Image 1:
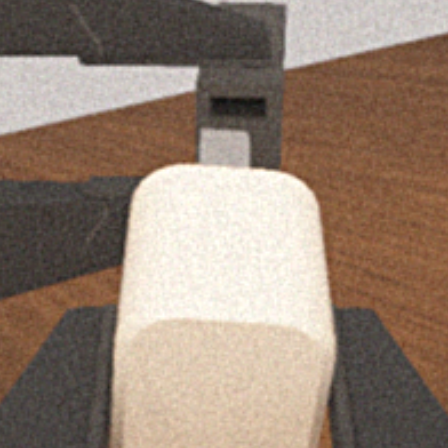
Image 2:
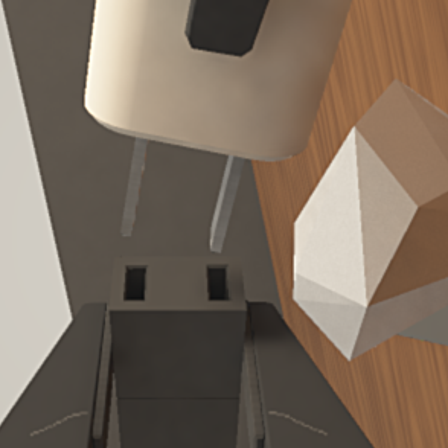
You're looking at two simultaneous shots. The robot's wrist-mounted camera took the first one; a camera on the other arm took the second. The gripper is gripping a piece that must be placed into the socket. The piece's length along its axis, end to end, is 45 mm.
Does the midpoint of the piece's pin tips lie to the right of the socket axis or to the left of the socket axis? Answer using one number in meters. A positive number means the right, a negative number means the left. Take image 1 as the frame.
-0.002
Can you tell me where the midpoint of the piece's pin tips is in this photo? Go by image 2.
(171, 233)
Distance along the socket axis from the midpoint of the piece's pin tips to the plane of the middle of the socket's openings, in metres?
0.011 m
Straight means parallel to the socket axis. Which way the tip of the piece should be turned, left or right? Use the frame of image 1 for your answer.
It should be turned to the right.
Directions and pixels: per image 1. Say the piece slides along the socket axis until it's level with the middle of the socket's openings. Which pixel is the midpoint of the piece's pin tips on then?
(225, 144)
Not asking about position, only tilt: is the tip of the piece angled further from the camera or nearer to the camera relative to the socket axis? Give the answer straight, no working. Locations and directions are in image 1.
nearer
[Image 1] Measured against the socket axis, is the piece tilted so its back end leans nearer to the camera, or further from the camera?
further
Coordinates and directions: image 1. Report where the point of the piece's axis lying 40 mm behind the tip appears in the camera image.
(219, 379)
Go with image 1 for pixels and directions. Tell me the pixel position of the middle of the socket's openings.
(237, 150)
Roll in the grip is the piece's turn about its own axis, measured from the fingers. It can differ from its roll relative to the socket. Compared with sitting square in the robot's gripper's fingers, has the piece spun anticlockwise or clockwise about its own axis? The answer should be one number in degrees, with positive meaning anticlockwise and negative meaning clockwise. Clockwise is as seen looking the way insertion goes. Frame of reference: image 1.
-4.7
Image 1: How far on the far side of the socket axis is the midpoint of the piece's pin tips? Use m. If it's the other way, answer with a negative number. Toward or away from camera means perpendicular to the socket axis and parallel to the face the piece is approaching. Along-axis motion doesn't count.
-0.001
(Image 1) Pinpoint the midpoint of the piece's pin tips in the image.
(220, 173)
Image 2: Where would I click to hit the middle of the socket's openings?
(177, 282)
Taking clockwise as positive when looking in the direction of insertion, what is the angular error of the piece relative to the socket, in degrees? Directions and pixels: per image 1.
4.7°
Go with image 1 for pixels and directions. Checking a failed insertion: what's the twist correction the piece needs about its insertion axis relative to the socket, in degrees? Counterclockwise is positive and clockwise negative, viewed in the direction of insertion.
4.7°
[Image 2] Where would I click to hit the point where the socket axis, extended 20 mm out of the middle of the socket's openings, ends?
(176, 172)
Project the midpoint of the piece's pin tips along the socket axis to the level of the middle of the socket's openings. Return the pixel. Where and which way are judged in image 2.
(172, 290)
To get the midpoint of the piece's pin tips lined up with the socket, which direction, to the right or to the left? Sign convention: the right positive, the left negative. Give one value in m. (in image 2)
0.001
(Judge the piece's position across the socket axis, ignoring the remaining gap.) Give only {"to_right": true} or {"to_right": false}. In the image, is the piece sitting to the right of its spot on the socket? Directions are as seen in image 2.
{"to_right": false}
